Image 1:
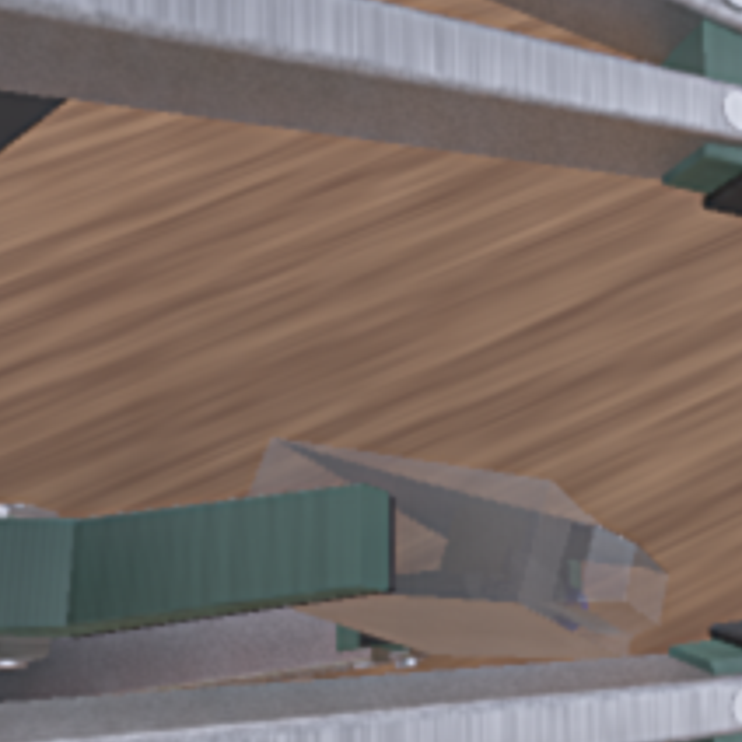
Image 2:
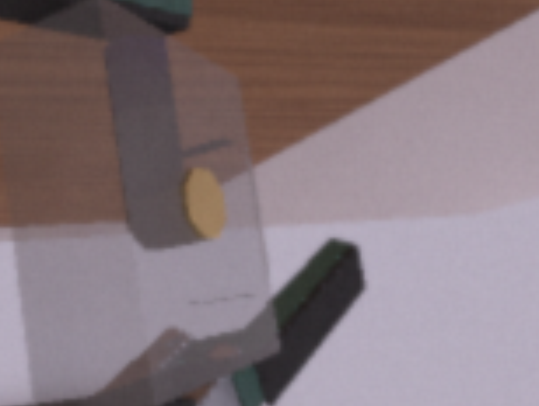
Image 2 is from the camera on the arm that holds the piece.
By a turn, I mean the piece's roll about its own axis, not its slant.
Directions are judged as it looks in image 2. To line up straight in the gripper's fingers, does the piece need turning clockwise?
yes

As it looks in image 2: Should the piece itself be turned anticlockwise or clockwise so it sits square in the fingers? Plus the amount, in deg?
clockwise, 9.0 degrees
